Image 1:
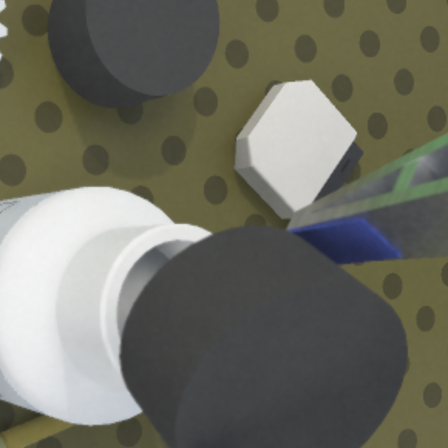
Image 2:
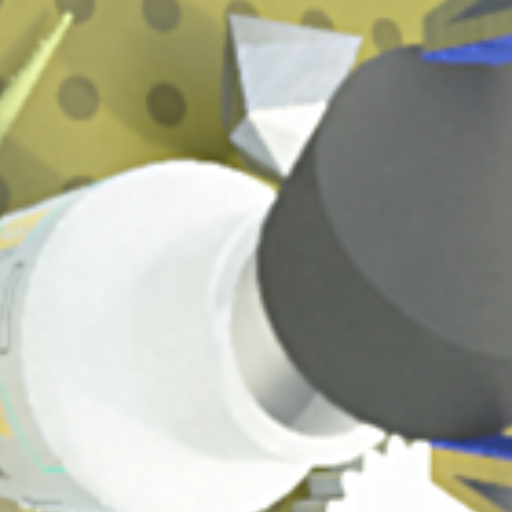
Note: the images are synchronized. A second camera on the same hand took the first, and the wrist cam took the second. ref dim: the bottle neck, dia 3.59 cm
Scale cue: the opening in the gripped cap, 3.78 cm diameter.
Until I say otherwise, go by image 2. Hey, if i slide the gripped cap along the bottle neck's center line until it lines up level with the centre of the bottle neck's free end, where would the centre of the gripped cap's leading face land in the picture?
[328, 303]
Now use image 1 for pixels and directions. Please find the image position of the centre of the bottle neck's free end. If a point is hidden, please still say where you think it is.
[180, 313]
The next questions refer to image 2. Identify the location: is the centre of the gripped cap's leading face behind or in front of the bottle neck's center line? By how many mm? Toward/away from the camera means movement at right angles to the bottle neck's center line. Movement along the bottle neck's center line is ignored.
behind, 1.4 mm
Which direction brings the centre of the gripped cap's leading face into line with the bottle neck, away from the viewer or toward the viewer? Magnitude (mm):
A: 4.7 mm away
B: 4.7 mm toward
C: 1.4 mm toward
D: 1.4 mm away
C
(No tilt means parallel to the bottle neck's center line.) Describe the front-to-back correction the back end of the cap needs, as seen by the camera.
Leaning away from the camera
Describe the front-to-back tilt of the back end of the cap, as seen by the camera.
Leaning toward the camera
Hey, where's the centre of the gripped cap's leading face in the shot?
[415, 289]
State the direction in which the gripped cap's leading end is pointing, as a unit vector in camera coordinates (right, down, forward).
[-0.17, 0.56, 0.81]
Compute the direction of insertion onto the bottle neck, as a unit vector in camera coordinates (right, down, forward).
[-0.42, 0.17, 0.89]
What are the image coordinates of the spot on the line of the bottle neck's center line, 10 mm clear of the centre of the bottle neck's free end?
[369, 321]
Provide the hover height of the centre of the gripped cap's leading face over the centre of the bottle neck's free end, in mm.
18.0 mm
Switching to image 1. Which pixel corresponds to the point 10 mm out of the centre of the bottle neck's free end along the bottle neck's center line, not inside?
[211, 315]
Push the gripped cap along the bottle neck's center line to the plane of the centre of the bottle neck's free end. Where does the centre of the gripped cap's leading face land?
[168, 323]
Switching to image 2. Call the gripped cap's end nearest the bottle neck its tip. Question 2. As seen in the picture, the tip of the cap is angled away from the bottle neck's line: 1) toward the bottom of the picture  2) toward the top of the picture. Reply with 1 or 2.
1
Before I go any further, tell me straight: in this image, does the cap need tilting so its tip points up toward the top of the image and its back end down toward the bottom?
Yes
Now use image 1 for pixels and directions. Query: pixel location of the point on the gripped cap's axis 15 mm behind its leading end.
[270, 374]
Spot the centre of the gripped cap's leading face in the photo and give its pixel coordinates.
[225, 329]
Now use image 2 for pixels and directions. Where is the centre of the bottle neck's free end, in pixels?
[322, 327]
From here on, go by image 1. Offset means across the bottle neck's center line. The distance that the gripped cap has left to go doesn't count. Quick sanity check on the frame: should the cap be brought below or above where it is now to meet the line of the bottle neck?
Above
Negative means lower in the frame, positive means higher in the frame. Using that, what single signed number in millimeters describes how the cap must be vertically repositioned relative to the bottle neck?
+2.2 mm
